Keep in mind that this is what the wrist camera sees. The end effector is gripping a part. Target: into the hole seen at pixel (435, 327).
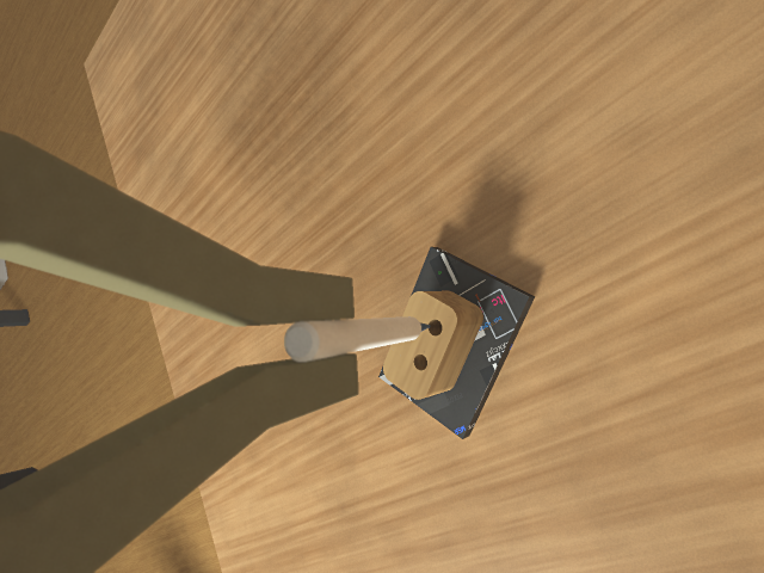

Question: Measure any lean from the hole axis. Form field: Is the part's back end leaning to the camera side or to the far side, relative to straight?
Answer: The back end leans 18° to the camera side.

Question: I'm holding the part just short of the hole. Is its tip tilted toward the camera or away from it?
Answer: Away from the camera.

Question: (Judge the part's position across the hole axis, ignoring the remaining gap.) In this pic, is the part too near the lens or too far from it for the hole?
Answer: Too near

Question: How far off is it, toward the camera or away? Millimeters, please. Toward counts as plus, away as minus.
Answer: +19.9 mm

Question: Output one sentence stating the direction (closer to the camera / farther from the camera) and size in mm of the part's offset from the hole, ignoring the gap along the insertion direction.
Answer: The part is 19.9 mm closer to the camera.

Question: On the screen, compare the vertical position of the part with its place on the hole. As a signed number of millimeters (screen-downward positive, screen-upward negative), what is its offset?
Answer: -1.0 mm
